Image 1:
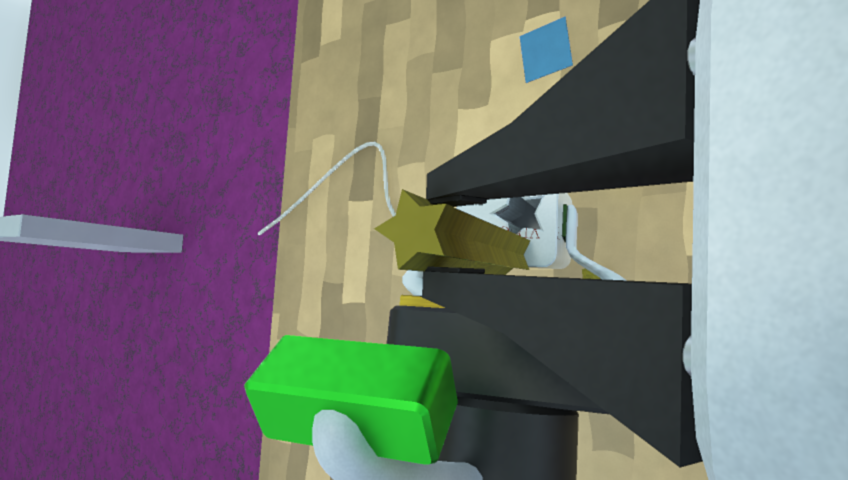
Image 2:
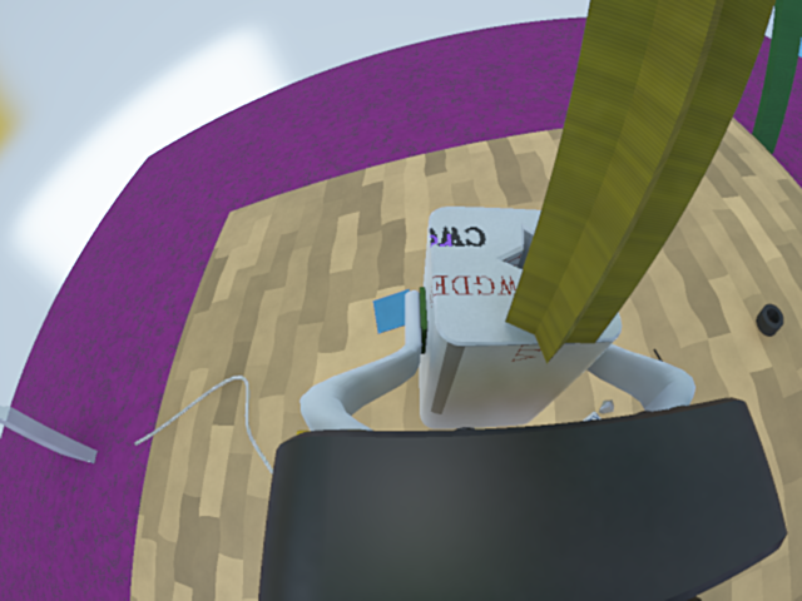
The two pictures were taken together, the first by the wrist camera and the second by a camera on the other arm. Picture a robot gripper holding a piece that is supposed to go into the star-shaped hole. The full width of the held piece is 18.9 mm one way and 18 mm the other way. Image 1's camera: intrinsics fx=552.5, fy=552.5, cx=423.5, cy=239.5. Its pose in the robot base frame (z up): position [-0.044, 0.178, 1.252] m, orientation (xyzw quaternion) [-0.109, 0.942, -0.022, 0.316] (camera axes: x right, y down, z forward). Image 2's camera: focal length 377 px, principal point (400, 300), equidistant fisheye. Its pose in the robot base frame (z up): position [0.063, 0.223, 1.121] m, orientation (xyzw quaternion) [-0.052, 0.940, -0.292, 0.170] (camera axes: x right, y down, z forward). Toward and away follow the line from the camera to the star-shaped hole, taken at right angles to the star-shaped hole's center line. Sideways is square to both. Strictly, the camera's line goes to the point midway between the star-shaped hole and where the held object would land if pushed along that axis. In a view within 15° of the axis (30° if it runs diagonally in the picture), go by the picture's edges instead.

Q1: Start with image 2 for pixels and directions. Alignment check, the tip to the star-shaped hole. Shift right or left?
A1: left
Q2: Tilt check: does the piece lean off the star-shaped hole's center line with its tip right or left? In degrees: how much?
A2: 3° right
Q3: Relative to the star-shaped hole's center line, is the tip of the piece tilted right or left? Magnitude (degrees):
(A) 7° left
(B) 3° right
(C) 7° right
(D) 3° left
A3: B
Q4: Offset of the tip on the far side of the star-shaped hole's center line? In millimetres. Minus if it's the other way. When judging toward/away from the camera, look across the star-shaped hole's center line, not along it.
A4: -15.1
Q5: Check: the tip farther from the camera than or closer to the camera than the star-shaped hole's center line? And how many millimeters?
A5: 15.1 mm closer
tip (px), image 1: (510, 254)
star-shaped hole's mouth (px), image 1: (519, 213)
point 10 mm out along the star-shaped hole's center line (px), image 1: (514, 210)
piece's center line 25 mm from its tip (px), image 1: (493, 250)
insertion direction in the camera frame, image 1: [0.34, 0.06, 0.94]
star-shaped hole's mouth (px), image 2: (546, 259)
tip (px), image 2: (552, 320)
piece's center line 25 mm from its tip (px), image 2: (596, 230)
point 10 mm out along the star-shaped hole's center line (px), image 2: (560, 228)
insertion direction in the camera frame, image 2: [0.00, 0.55, 0.83]
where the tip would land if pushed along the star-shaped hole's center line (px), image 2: (550, 322)
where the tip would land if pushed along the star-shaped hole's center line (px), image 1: (510, 254)
